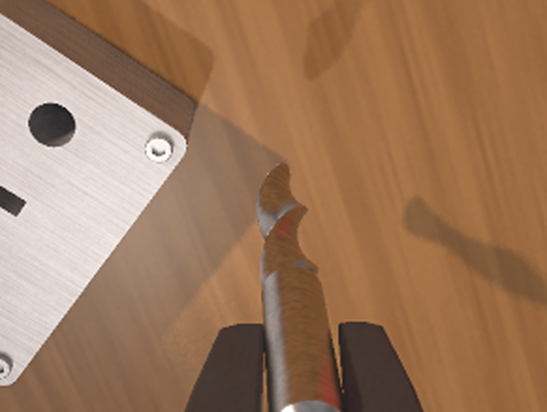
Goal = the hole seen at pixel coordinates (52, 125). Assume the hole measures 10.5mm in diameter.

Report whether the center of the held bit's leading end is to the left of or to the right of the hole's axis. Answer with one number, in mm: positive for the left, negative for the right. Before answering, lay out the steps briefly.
Leading end at x=279, y=184, hole at x=52, y=125
Gap along the axis ≈ 9.8 mm
Pushed straight in, it lands at x=278, y=166
Its miss has a component of 229.0 px to the right
Scale that way ≈ 4.51 px/mm
Offset = 229.0 / 4.51 = 50.8 mm
Answer: -50.8
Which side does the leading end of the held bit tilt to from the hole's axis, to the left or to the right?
Left
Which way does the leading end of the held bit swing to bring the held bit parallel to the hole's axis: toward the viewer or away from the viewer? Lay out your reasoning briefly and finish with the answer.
Leading end at x=279, y=184
50 mm back along its center line: x=292, y=298
If it were straight, that would be at x=281, y=305
The difference has a component of 9.7 px toward the viewer
At about 5.46 px/mm, that's 9.7 / 5.46 = 1.8 mm
Its back end leans asin(1.8 / 50) = 2° that way, so its leading end points away from the viewer
Answer: Toward
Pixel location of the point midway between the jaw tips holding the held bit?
x=301, y=332
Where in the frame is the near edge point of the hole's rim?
x=57, y=103
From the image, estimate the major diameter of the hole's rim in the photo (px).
48
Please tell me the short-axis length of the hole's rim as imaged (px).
43
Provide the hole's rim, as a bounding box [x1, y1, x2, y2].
[28, 102, 75, 147]
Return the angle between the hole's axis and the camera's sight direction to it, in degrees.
24
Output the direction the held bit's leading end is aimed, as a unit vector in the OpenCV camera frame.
[-0.05, -0.31, 0.95]
